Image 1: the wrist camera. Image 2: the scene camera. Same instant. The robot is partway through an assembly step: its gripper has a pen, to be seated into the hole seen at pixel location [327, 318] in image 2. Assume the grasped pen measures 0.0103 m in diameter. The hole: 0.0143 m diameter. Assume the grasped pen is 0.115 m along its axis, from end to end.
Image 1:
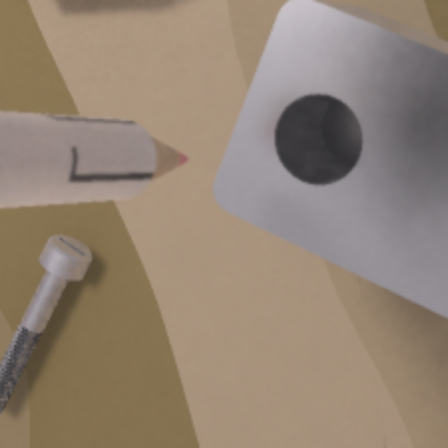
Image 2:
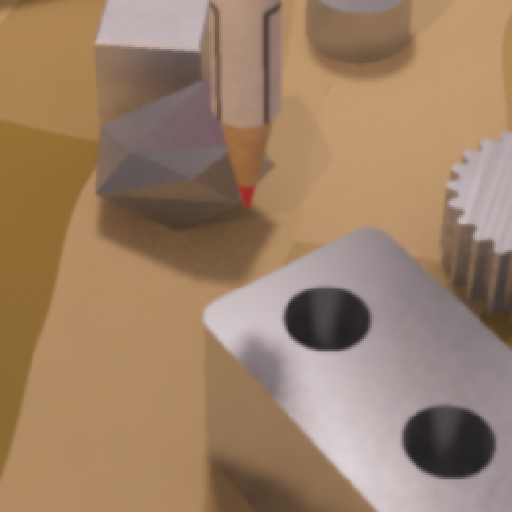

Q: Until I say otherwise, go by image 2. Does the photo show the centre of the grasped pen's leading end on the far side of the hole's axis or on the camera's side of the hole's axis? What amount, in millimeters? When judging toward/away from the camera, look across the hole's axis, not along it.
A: 5.7 mm to the far side
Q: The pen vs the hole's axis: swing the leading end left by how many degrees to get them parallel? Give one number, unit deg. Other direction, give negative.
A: 1
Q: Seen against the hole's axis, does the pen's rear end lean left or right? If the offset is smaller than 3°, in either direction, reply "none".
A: none
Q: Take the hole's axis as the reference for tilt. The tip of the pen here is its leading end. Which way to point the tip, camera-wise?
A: Away from the camera.
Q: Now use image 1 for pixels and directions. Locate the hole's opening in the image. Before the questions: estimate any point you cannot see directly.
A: [318, 139]
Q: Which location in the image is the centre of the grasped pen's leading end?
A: [185, 159]
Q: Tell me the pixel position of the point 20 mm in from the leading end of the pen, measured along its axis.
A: [113, 159]
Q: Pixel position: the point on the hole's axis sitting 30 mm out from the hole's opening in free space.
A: [253, 156]
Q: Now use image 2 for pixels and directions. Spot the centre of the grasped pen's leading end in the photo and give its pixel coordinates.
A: [247, 204]
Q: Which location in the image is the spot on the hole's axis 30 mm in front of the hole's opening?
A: [334, 182]
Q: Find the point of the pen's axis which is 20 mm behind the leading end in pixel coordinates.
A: [246, 97]
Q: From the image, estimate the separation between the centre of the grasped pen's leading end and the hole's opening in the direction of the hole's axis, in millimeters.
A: 19.3
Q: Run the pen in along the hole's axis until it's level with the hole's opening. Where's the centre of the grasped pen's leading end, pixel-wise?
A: [246, 290]
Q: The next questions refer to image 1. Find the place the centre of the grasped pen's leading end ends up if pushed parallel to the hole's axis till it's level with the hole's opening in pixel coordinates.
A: [232, 148]
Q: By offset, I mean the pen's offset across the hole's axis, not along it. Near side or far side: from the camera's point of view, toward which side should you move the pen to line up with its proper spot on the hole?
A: Near side
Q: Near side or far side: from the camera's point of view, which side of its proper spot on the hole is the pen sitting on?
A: Far side
